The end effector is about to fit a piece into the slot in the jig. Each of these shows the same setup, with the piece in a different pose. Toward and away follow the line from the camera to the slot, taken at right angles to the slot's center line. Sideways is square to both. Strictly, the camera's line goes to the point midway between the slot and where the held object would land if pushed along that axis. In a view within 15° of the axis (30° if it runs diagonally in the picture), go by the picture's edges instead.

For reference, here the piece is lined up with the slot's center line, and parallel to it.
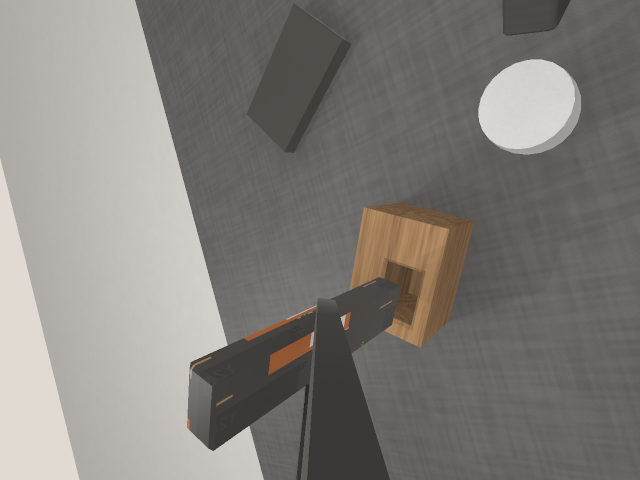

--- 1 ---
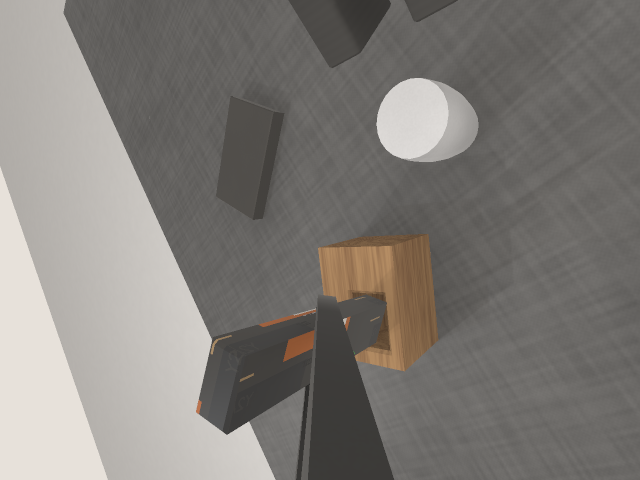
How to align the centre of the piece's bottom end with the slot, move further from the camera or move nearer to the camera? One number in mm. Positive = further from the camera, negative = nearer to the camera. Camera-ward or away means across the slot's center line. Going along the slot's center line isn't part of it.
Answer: 4

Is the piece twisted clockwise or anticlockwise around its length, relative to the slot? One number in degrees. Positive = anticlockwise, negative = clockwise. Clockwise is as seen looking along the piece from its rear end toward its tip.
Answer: -18

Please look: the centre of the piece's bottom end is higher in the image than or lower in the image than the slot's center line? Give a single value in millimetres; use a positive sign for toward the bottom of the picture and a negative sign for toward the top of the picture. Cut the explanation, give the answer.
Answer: -1

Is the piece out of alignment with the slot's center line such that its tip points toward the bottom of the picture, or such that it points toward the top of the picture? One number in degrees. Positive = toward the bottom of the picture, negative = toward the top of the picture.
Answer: 3

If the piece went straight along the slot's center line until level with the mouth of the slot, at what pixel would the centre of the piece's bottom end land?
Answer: (374, 316)

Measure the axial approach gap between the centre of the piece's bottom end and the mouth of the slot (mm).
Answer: 3 mm
